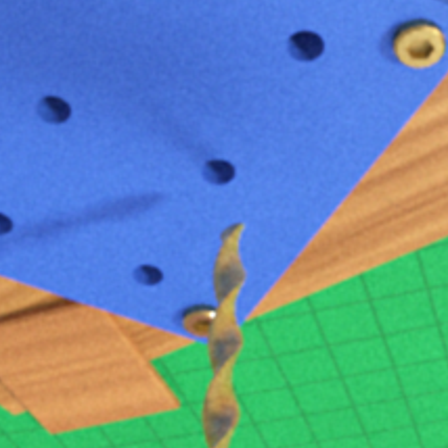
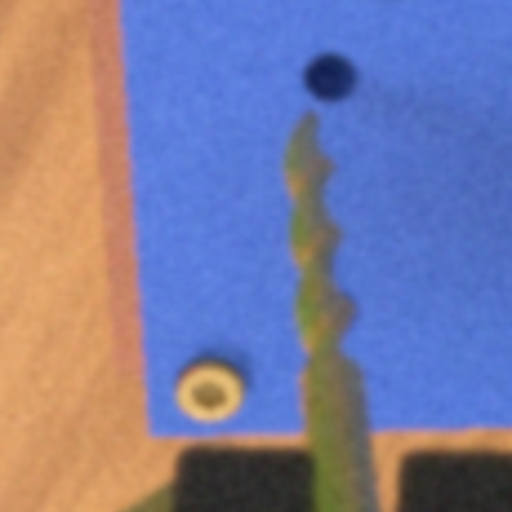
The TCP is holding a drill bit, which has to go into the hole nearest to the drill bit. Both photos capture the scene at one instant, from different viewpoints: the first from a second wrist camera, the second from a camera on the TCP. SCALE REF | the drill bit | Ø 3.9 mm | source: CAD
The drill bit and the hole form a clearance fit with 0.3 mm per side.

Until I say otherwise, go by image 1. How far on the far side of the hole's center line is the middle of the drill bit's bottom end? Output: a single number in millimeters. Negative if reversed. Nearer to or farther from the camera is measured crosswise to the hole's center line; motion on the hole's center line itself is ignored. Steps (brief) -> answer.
Image 1: leading end at (231, 231), hole at (218, 172)
Image 2: leading end at (306, 132), hole at (330, 78)
Let g be the gap along the axis, d the offset away from image 1's camera, and s the offset to the right in image 1
s ≈ 1.9 mm
In image 1 it looks 6.9 mm out along the axis: 0.68 g + 0.73 d - 0.01 s = 6.9
In image 2 it looks 3.9 mm out along the axis: 0.41 g - 0.84 d + 0.34 s = 3.9
Solving: g = 9.4 mm, d = 0.7 mm
So: 0.7
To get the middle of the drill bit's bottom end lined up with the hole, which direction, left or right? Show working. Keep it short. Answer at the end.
Leading end at (231, 231), hole at (218, 172)
Gap along the axis ≈ 9.4 mm
Pushed straight in, it lands at (233, 177)
Its miss has a component of 15.4 px right
Scale that way ≈ 8.06 px/mm
Offset = 15.4 / 8.06 = 1.9 mm
So: left
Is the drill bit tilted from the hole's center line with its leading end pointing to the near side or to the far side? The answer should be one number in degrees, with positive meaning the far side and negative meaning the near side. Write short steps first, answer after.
If it were straight, the drill bit would be seen about 46° from end-on
It's seen about 45° from end-on
Its rear end leans 46 - 45 = 1° to the near side, so its leading end points to the far side
So: 1
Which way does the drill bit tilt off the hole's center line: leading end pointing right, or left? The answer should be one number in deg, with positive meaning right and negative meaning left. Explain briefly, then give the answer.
Leading end at (231, 231)
20 mm back along its center line: (224, 363)
If it were straight, that would be at (227, 366)
The difference has a component of 3.8 px left
At about 9.44 px/mm, that's 3.8 / 9.44 = 0.4 mm
Its rear end leans asin(0.4 / 20) = 1° that way, so its leading end points right
So: 1
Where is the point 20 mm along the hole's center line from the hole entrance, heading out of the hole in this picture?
(212, 294)
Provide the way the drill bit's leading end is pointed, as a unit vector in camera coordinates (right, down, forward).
[0.06, -0.73, 0.69]
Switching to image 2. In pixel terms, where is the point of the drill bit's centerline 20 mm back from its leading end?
(320, 268)
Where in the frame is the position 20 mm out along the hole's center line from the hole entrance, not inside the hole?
(338, 196)
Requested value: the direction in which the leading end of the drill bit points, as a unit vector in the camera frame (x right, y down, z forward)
[-0.05, -0.46, 0.88]
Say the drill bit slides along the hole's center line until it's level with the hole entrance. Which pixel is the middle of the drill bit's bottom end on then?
(304, 80)
